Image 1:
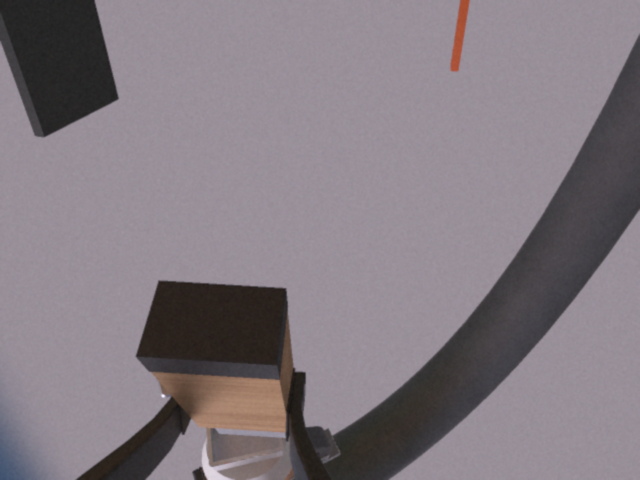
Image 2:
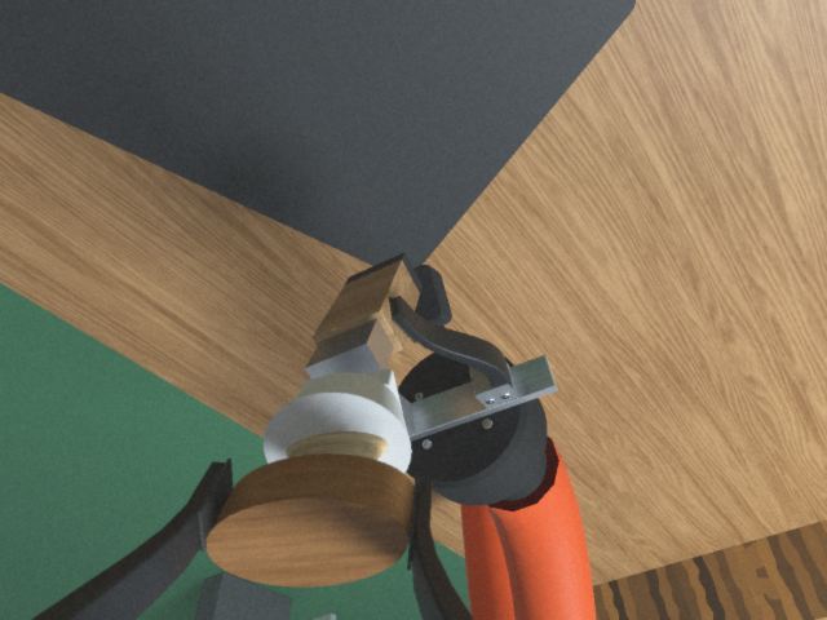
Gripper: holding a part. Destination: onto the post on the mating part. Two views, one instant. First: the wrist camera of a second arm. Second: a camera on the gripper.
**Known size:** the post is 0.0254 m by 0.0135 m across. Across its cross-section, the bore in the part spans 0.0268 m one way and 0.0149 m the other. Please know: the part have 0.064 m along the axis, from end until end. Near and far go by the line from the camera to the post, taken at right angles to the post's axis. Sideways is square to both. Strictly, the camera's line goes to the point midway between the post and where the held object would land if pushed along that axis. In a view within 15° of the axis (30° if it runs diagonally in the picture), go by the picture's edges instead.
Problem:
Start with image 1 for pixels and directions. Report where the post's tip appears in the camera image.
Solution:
(255, 417)

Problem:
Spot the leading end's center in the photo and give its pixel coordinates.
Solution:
(244, 435)

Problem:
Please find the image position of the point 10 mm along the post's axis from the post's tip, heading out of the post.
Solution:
(257, 423)

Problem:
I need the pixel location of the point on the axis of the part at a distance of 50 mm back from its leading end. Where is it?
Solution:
(253, 459)

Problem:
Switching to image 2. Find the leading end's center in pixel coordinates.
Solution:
(353, 397)

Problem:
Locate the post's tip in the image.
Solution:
(344, 371)

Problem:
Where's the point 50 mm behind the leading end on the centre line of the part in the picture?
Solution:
(318, 503)

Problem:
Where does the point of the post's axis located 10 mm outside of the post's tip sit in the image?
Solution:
(337, 386)

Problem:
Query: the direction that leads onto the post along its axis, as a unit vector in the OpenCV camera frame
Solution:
[0.11, -0.40, 0.91]

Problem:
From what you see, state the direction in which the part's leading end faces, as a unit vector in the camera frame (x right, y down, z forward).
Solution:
[0.07, -0.41, 0.91]

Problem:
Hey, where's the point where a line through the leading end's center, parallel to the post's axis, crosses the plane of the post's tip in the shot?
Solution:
(362, 375)

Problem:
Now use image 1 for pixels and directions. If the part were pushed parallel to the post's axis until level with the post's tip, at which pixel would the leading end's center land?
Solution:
(239, 427)

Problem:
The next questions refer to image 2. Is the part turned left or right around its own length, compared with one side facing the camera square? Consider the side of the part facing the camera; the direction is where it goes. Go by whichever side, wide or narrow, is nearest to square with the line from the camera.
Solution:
left

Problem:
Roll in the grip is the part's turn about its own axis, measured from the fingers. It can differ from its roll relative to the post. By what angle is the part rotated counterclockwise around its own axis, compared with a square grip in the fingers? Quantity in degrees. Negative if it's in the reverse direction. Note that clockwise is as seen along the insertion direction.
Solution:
14

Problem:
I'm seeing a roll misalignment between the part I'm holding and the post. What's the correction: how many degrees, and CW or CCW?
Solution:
16° CCW

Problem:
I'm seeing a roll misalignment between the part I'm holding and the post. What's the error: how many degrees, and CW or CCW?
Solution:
16° CW

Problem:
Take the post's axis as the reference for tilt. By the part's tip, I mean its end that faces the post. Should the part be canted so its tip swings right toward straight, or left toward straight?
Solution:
Right

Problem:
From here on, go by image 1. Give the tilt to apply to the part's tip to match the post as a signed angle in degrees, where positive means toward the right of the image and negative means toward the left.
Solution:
-2°

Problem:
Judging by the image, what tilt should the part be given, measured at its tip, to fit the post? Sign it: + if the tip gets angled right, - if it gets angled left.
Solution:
-2°
